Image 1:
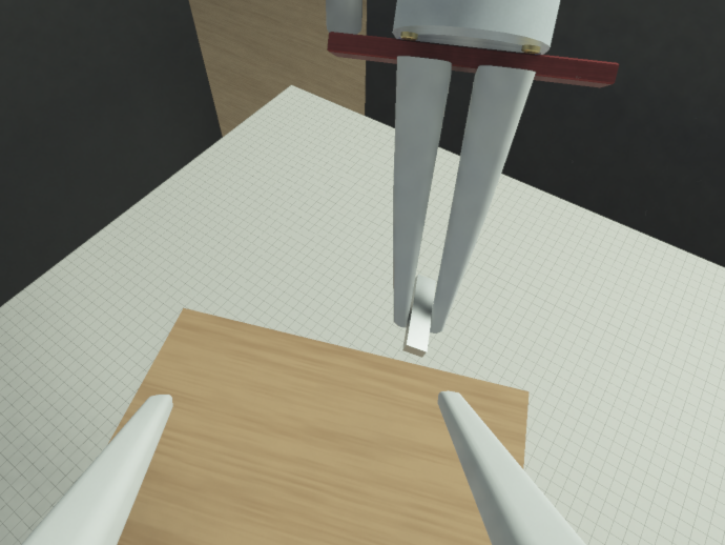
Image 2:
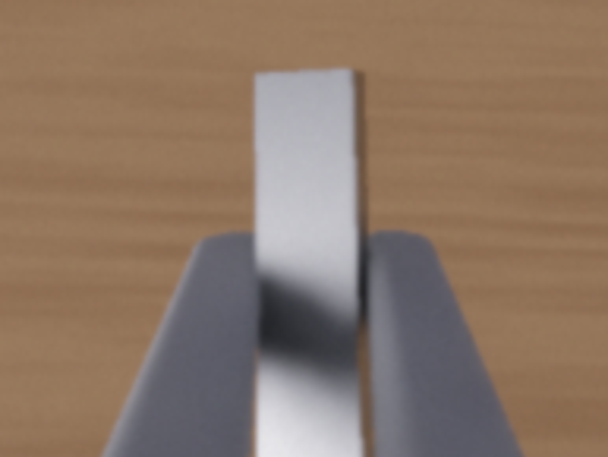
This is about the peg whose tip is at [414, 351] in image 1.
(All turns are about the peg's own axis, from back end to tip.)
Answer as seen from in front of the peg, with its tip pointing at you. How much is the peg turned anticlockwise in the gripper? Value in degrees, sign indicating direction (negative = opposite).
-16

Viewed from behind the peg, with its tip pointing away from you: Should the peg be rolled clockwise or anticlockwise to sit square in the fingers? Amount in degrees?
16° clockwise

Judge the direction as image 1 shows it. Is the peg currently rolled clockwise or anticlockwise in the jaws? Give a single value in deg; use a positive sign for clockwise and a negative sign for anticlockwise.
16
